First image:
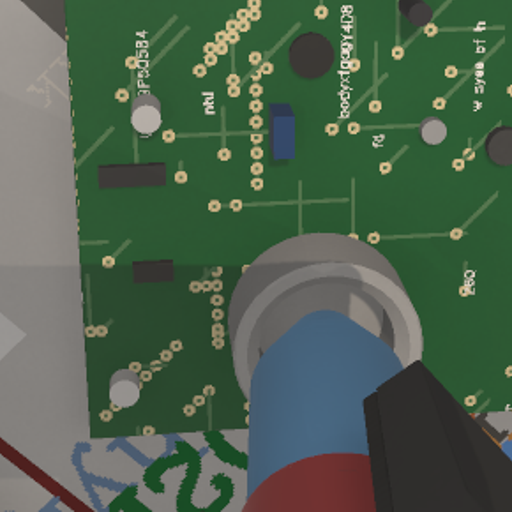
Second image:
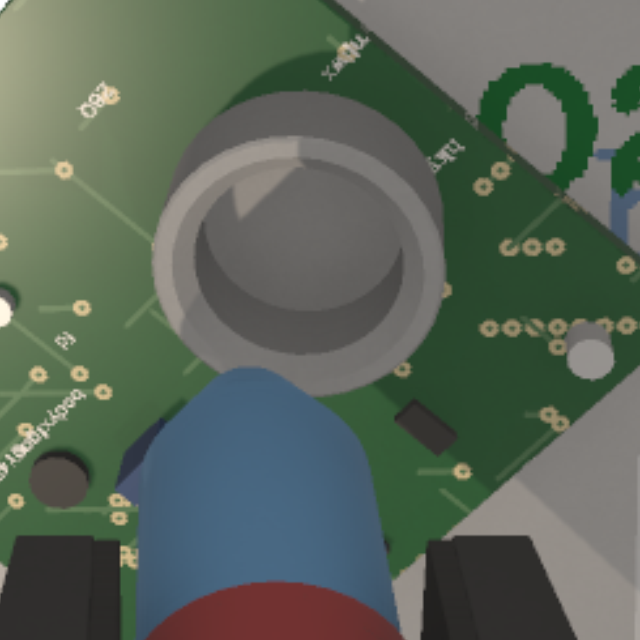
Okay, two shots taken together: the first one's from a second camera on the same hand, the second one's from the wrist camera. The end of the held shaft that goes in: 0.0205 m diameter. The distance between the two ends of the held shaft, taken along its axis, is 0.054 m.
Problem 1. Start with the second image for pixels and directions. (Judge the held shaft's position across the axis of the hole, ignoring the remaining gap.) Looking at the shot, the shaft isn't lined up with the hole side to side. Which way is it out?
Left

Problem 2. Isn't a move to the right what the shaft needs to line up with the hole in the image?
Yes

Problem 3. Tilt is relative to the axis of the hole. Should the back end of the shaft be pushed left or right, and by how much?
Left, 8°

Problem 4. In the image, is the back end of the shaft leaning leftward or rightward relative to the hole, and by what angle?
Rightward, 8°

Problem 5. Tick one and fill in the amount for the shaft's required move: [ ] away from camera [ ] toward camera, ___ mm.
Toward camera, 8.6 mm
